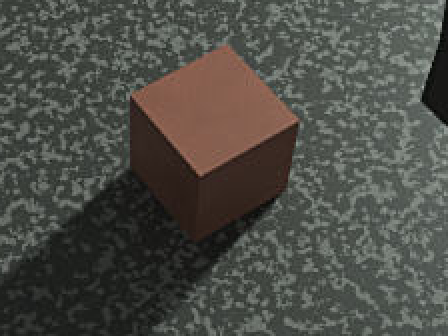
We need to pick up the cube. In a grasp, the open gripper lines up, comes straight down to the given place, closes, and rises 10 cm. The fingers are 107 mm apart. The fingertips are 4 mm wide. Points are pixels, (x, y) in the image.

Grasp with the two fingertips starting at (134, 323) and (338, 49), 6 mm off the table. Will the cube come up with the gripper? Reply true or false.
true
